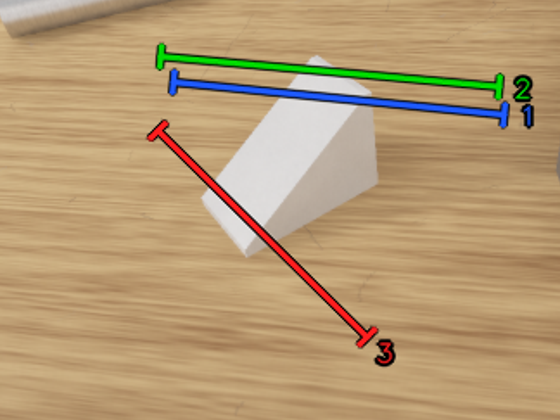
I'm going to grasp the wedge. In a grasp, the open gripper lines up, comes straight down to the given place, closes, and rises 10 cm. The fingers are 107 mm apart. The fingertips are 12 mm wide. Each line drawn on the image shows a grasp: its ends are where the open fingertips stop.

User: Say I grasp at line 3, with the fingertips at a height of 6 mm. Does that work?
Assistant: Yes.
